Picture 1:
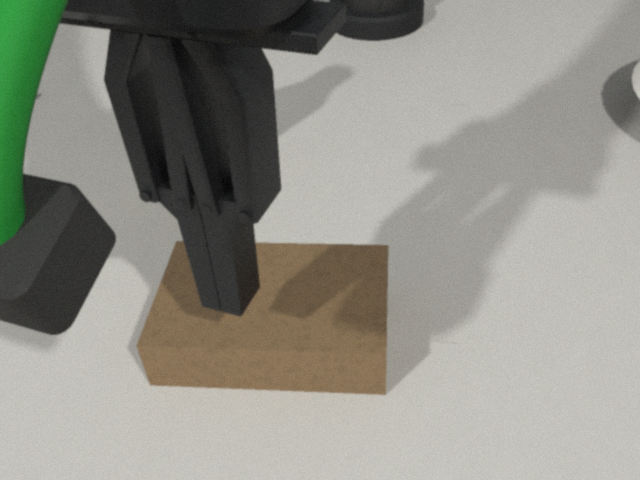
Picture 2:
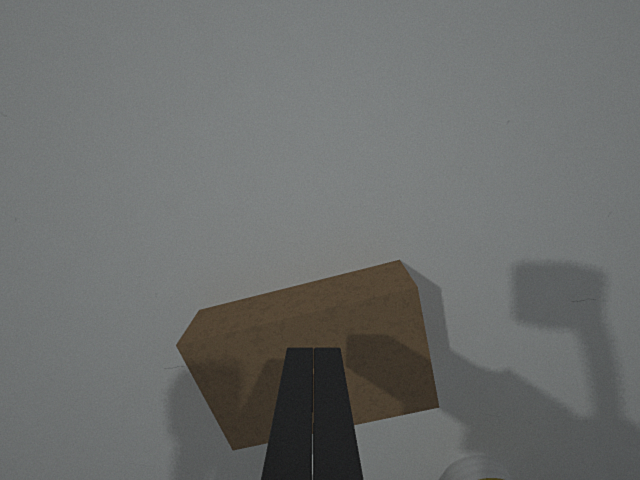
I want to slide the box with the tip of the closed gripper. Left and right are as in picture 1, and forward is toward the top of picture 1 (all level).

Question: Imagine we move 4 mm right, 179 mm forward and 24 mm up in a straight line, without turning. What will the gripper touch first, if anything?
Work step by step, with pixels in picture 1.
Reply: Path of the gripper's tip: [231, 296] to [262, 55]
Height above the table: 59 mm to 83 mm
Nothing is in the way.
Answer: Nothing
